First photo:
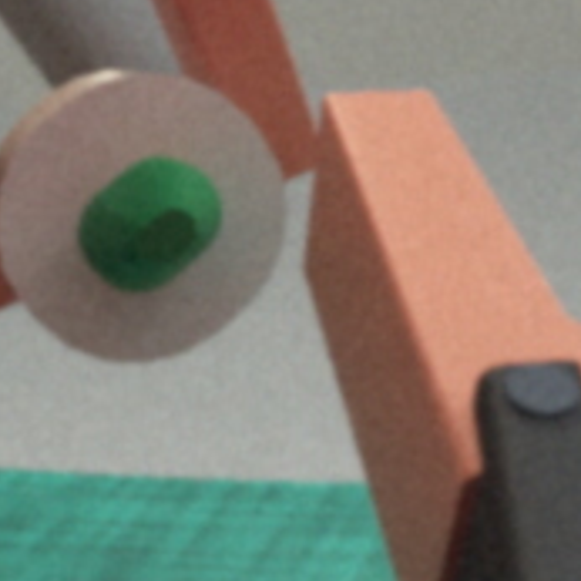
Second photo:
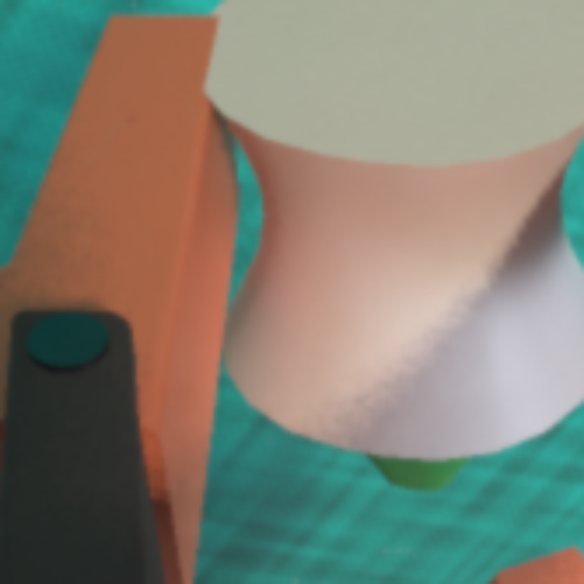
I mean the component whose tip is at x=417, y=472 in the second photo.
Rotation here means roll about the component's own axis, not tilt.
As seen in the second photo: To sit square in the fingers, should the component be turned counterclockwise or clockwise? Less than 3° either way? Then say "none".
Counterclockwise

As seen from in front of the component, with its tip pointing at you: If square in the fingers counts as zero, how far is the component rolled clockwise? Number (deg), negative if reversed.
-17

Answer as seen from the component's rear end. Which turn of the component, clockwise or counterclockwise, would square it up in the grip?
Counterclockwise
